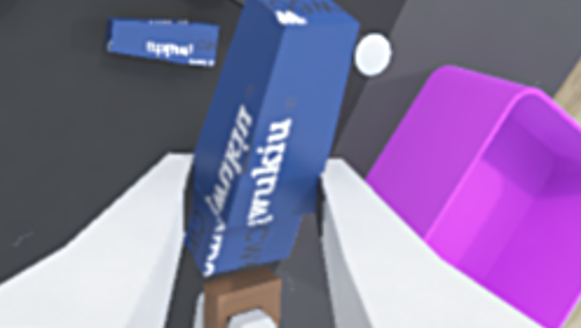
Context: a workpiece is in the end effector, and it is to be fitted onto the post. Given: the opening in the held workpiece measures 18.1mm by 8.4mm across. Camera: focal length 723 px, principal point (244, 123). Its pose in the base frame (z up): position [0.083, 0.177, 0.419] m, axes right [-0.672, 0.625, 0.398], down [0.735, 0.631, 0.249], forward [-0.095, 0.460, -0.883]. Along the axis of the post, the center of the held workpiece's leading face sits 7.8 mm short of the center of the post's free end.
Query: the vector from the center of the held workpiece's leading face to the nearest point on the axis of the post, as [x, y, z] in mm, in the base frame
[-1.0, 1.0, 1.5]
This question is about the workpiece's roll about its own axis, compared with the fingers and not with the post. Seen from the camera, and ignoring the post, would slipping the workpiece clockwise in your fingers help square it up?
Yes
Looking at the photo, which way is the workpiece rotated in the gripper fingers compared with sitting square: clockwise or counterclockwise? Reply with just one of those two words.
counterclockwise
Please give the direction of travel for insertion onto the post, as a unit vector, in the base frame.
[0.70, 0.72, -0.01]
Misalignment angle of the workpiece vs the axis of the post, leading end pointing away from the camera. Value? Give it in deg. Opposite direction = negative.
16
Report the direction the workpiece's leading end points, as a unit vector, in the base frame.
[0.71, 0.62, -0.33]
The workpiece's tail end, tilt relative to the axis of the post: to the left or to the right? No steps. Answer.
Right
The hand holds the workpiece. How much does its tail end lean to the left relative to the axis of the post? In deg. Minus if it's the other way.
-11
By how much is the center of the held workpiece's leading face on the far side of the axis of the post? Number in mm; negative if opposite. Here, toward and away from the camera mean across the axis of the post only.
0.8
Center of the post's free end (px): (242, 280)
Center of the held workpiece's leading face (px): (235, 247)
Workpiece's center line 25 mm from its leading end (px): (260, 158)
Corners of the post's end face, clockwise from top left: (202, 282), (264, 266), (281, 278), (218, 296)
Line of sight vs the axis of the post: 62 degrees
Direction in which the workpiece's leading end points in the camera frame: [-0.22, 0.83, 0.51]
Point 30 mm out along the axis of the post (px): (245, 156)
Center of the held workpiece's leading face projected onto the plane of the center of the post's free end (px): (234, 278)
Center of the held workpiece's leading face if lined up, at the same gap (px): (243, 249)
